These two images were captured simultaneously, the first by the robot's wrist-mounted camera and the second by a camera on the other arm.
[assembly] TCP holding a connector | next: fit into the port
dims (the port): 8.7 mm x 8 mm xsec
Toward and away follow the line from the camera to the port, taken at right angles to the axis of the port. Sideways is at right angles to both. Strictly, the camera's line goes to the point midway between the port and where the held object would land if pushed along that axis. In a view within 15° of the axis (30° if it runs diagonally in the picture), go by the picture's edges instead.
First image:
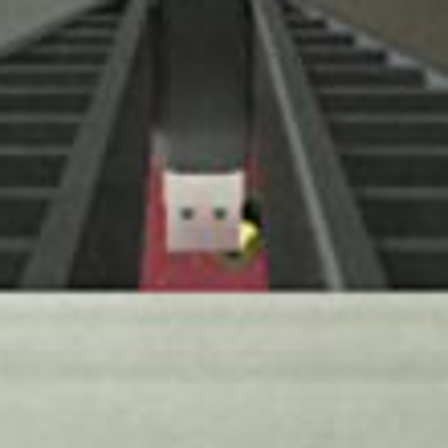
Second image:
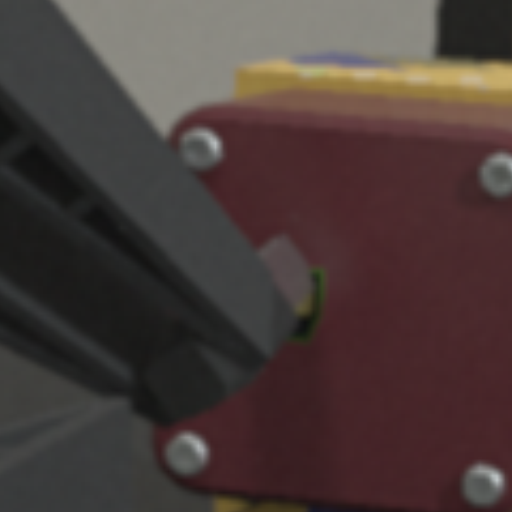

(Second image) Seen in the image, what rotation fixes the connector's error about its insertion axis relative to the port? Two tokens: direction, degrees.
clockwise 38
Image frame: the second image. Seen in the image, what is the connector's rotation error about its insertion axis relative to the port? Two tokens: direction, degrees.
anticlockwise 38
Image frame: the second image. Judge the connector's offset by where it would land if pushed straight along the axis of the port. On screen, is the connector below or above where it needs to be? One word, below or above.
above
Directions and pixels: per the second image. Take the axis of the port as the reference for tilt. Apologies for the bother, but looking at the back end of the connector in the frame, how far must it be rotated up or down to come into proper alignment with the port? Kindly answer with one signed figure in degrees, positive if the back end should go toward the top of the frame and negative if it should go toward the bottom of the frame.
+11°
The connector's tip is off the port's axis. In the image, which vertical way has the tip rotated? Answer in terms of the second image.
Up
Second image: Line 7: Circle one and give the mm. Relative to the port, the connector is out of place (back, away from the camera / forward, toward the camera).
Forward, toward the camera, 1.7 mm
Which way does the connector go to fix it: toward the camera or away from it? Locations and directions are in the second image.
Away from the camera, 1.7 mm.
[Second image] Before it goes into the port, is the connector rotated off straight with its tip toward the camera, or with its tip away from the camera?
It's rotated with its tip toward the camera.
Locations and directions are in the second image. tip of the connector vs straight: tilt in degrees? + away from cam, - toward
-6°
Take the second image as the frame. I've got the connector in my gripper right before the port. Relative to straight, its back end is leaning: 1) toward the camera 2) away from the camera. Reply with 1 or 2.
2
